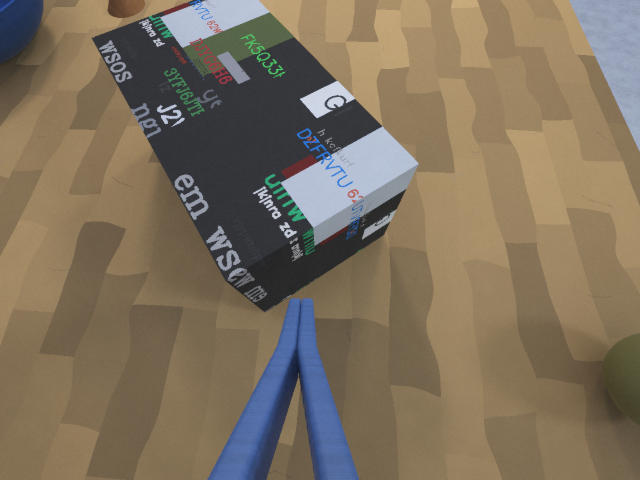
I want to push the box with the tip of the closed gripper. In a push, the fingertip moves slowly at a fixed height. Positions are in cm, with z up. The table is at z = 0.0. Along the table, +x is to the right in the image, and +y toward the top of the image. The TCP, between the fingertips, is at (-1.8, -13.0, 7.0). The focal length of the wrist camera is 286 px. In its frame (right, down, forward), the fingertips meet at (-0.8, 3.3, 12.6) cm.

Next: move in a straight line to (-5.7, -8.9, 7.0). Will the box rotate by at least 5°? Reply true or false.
true

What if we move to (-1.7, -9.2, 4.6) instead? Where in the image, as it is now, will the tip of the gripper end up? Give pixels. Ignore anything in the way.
(307, 252)

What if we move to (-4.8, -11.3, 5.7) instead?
(246, 285)

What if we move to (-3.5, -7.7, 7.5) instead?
(270, 204)
